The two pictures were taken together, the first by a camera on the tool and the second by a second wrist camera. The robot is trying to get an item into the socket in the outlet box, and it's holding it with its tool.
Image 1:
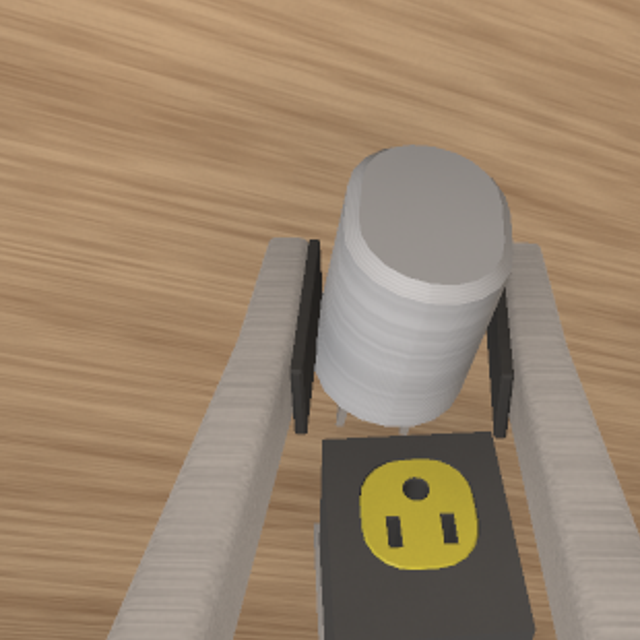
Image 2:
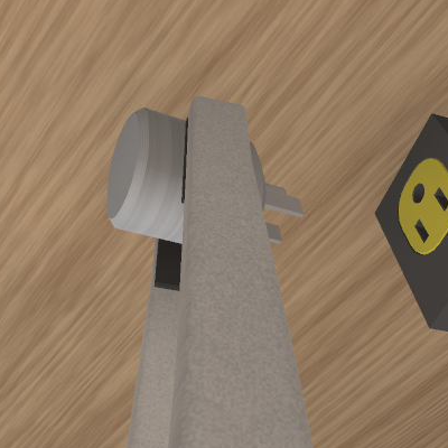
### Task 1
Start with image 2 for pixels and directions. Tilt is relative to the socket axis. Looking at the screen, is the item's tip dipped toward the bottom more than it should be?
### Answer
Yes

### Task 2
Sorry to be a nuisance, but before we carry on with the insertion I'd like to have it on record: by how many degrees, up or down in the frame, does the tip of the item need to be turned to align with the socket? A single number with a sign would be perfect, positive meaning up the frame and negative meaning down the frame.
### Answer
+3°

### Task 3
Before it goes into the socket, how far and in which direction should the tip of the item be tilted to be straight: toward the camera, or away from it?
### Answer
8° toward the camera

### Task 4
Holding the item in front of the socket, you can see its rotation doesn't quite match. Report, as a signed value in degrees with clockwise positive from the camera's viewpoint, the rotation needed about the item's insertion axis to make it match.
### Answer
-7 degrees

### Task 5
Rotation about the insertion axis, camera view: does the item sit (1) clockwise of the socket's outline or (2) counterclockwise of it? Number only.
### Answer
1

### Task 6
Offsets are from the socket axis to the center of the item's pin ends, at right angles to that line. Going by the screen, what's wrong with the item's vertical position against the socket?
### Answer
It's low

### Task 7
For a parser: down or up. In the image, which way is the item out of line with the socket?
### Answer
down

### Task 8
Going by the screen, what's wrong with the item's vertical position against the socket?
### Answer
It's low

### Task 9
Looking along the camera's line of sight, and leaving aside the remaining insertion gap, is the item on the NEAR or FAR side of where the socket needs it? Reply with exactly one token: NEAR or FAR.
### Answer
FAR

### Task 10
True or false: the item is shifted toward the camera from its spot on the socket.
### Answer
False

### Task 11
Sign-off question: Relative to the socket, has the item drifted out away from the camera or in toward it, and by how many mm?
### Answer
Out away from the camera, 7.3 mm
